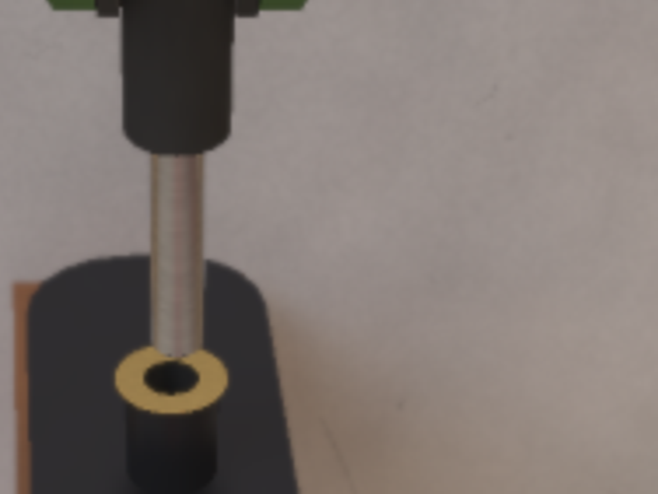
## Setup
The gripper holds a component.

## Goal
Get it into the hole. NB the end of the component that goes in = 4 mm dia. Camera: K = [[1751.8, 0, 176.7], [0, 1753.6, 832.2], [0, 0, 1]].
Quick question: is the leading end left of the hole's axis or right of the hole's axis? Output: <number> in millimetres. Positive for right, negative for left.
0
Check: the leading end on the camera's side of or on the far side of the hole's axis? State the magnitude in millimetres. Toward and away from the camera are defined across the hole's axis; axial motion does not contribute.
3 mm to the camera's side
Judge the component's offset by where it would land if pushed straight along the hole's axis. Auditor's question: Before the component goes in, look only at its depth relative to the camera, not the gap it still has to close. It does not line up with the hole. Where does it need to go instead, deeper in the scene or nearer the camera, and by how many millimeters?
Deeper in the scene, 3 mm
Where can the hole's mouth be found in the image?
(171, 378)
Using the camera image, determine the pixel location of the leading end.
(177, 347)
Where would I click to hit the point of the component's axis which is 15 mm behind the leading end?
(177, 167)
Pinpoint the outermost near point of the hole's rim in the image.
(171, 395)
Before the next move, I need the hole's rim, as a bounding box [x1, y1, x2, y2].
[143, 361, 199, 395]
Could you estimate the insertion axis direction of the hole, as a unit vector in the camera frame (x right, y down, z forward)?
[0.00, 0.63, 0.78]
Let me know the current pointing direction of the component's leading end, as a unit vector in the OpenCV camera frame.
[0.00, 0.63, 0.78]
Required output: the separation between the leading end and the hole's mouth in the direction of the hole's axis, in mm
5
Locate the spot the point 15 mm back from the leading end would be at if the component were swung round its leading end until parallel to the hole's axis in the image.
(177, 167)
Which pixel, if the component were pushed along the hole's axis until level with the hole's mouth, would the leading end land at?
(177, 403)
